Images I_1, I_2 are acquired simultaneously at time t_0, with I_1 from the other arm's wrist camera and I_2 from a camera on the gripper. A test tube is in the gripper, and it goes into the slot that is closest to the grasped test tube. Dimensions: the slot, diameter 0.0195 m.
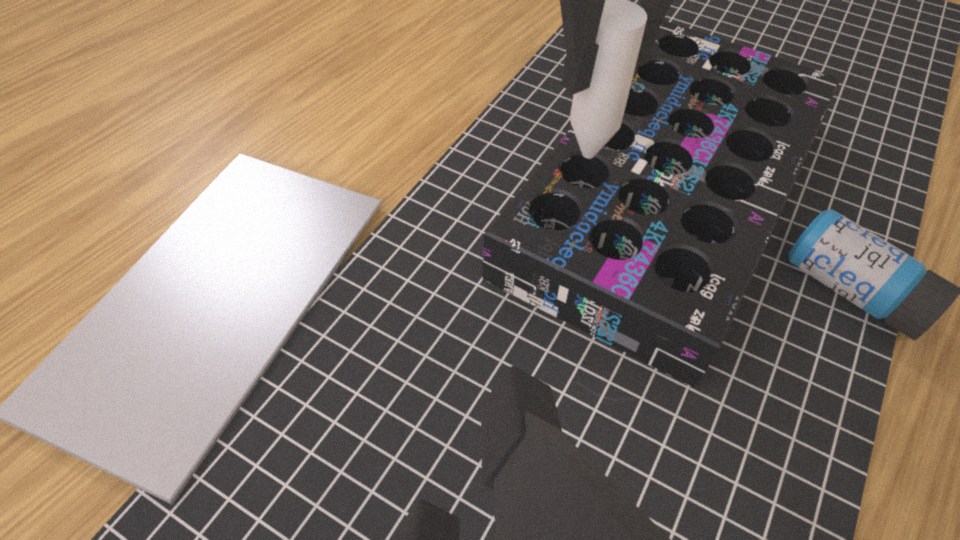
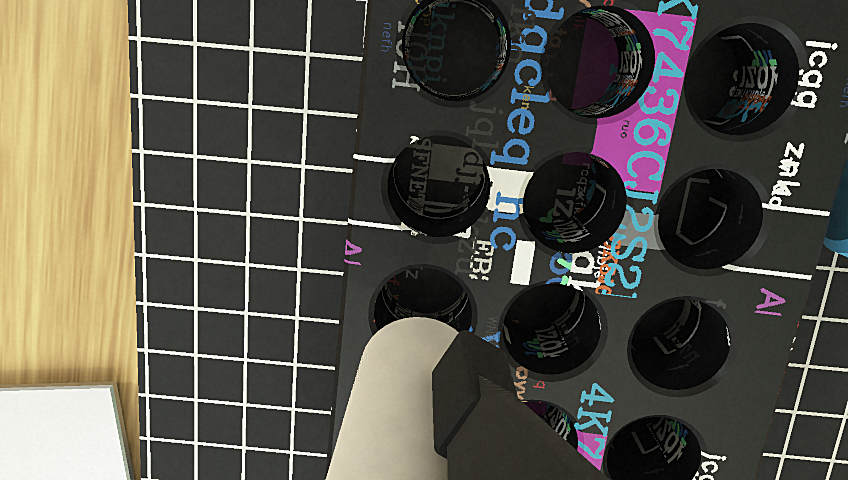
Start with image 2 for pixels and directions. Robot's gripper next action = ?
It's lined up and straight, so guide it straight in.
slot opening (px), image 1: [585, 168]
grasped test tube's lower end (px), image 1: [588, 154]
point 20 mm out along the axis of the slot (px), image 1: [593, 129]
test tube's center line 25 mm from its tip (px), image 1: [599, 101]
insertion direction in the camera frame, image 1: [-0.02, 0.60, 0.80]
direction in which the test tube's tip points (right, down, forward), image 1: [-0.01, 0.60, 0.80]
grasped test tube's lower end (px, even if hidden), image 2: [422, 330]
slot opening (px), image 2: [422, 316]
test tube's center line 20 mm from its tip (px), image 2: [417, 380]
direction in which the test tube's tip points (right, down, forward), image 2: [0.03, -0.26, 0.97]
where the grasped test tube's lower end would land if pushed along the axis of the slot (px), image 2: [423, 315]
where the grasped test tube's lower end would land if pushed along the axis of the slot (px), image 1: [585, 168]
